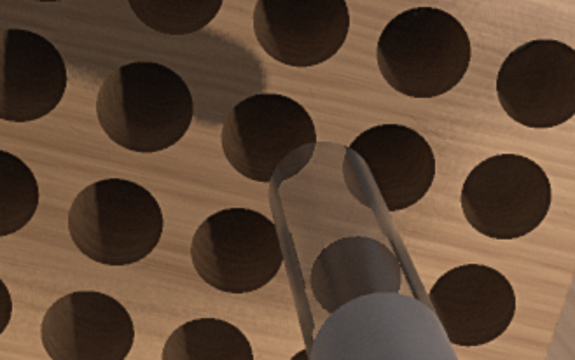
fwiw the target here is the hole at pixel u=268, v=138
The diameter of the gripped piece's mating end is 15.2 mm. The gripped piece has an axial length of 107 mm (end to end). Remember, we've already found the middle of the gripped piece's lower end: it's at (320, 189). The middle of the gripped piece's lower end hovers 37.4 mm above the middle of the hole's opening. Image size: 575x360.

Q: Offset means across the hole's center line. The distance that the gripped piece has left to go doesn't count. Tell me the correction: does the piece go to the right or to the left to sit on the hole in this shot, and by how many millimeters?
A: To the left, 8.3 millimeters

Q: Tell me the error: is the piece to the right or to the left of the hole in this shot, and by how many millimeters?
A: To the right, 8.3 millimeters

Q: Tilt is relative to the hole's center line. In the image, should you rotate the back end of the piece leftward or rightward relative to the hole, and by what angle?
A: Leftward, 7°

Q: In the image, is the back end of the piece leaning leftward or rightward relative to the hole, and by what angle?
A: Rightward, 7°

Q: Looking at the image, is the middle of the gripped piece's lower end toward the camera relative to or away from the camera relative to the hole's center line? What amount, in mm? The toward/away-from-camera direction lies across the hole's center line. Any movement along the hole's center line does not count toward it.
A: 5.1 mm toward

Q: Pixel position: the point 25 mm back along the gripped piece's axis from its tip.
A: (344, 256)

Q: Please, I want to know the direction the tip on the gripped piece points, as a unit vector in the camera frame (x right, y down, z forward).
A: [-0.21, -0.26, 0.94]

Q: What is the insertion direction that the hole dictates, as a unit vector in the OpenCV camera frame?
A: [-0.09, -0.27, 0.96]

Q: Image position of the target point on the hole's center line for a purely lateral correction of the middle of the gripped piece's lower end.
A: (262, 220)

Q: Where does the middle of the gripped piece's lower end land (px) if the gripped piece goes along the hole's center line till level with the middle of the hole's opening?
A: (318, 111)
